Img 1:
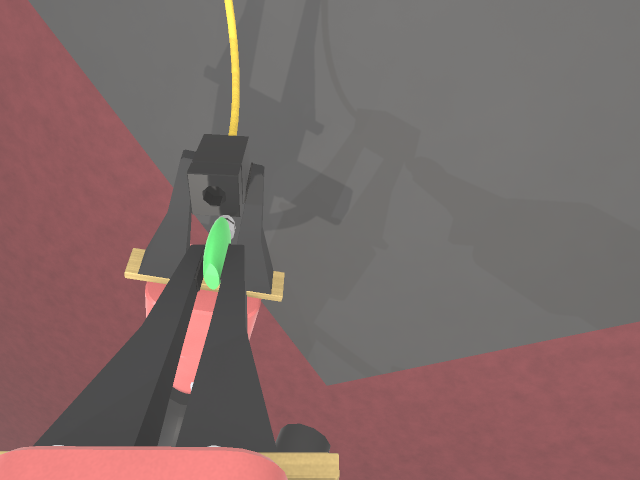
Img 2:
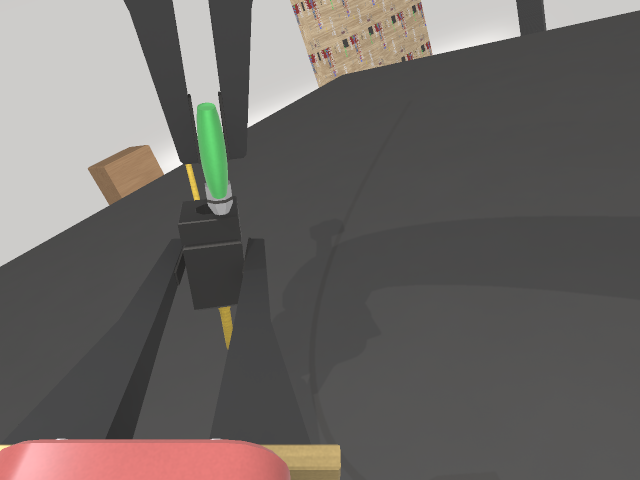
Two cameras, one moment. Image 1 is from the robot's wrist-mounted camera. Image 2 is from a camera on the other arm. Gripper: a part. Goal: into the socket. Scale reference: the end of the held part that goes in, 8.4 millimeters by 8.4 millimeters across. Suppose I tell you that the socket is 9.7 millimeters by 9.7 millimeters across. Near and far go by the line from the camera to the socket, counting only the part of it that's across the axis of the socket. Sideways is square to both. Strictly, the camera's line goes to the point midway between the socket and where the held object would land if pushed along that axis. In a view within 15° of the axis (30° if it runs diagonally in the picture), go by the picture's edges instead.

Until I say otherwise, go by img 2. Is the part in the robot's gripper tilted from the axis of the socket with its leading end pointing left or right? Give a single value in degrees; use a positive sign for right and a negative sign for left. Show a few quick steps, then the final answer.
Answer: Leading end at (221, 212)
30 mm back along its center line: (209, 126)
If it were straight, that would be at (209, 126)
The difference has a component of 0.0 px right
At about 3.19 px/mm, that's 0.0 / 3.19 = 0.0 mm
Its tail end leans asin(0.0 / 30) = 0° that way
Answer: 0
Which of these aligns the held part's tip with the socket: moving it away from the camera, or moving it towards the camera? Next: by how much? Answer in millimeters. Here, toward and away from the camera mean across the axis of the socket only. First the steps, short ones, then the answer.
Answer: Img 2: leading end at (221, 212), socket at (208, 208)
Img 1: leading end at (226, 219), socket at (214, 196)
Let g be the gap along the axis, d the offset away from img 2's camera, and s the offset to the right in img 2
s ≈ 4.3 mm
In img 2 it looks -1.8 mm out along the axis: 0.93 g + 0.38 d = -1.8
In img 1 it looks 7.9 mm out along the axis: 0.57 g - 0.76 d - 0.31 s = 7.9
Solving: g = 2.3 mm, d = -10.4 mm
Answer: Away, 10.4 mm
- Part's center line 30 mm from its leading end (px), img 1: (214, 265)
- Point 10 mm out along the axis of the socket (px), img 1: (209, 209)
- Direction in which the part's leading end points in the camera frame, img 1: [0.00, -0.62, 0.79]
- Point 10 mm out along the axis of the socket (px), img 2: (204, 183)
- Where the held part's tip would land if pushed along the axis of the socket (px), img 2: (222, 218)
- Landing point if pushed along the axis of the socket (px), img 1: (227, 216)
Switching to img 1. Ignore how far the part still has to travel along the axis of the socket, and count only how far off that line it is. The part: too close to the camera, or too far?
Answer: Too far
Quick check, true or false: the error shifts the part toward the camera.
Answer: False
